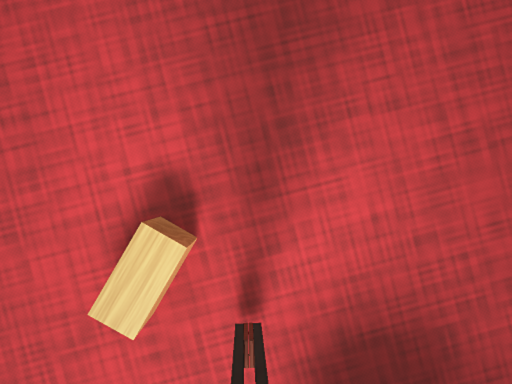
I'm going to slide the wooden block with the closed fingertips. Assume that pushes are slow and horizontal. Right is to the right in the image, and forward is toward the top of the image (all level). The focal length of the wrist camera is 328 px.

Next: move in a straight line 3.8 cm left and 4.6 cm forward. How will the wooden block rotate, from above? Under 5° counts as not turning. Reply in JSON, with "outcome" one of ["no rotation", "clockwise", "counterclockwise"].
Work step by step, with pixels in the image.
The push goes from [248, 335] to [165, 235].
In the image, it goes mostly up.
The center of mass is at [148, 272].
The push's line passes right of the center of mass.
Pushing up, right of the center of mass, turns it counterclockwise.
Answer: {"outcome": "counterclockwise"}

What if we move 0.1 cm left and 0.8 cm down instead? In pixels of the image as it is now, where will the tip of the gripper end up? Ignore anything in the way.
[245, 327]
